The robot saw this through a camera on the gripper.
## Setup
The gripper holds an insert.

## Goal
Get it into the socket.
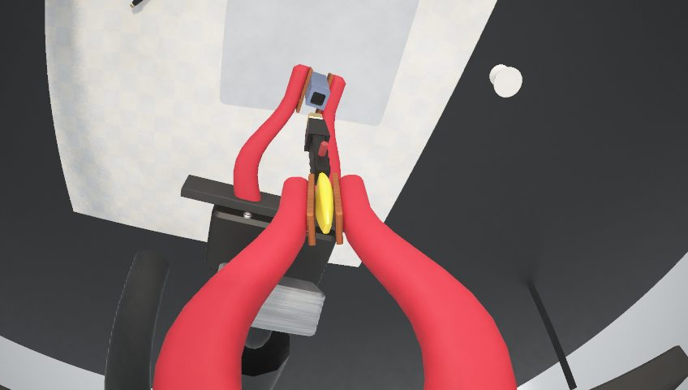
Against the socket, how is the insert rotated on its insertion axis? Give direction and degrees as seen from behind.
Anticlockwise 8°
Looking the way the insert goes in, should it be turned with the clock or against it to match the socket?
With it
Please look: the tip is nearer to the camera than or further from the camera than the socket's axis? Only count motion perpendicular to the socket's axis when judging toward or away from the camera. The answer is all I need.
Nearer
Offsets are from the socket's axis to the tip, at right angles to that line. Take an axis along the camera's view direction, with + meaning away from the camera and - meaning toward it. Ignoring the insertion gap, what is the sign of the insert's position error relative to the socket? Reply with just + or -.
-
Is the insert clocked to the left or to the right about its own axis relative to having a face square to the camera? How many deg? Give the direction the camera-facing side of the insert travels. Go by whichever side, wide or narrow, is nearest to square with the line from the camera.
Right, 17°
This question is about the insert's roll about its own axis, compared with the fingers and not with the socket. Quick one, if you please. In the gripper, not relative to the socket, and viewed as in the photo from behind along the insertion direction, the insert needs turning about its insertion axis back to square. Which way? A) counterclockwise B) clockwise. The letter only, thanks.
A
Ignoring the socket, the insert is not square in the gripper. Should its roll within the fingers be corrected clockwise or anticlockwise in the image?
Anticlockwise
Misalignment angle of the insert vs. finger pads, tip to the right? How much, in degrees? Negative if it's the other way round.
-4
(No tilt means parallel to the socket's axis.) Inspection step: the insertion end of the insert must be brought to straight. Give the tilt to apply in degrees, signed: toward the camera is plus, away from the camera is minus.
-13°
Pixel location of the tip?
(314, 117)
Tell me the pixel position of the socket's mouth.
(317, 99)
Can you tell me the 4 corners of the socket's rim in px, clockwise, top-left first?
(314, 91), (325, 95), (321, 106), (310, 102)
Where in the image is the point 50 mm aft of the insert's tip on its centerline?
(326, 223)
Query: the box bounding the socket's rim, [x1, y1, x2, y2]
[310, 91, 325, 106]
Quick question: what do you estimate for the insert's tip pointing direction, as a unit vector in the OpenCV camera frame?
[-0.13, -0.75, 0.65]
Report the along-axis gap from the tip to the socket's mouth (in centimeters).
2.66 cm
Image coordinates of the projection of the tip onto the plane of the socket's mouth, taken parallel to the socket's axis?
(312, 95)
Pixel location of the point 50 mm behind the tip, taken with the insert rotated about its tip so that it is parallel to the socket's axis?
(321, 193)
